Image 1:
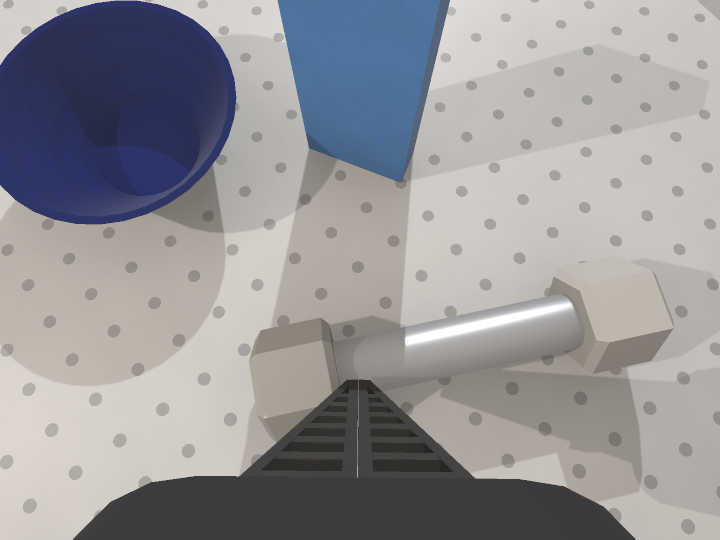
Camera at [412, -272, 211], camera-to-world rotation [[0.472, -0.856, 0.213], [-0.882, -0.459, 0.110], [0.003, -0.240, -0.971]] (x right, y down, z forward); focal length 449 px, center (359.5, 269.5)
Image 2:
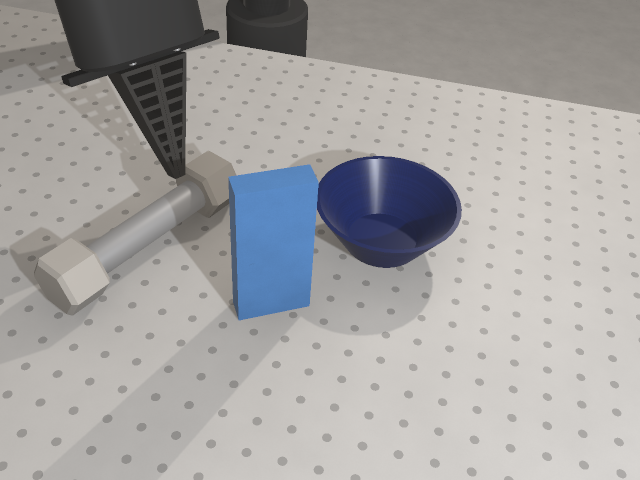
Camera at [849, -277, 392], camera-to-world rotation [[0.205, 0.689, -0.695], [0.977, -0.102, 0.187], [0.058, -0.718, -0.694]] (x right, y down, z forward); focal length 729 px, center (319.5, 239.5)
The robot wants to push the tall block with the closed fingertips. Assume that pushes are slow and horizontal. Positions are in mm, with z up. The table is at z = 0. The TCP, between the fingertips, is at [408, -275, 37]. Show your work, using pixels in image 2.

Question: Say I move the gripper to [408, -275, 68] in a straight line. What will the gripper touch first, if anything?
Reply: Path of the gripper's tip: [176, 175] to [173, 141]
Height above the table: 37 mm to 68 mm
Nothing is in the way.
Answer: Nothing
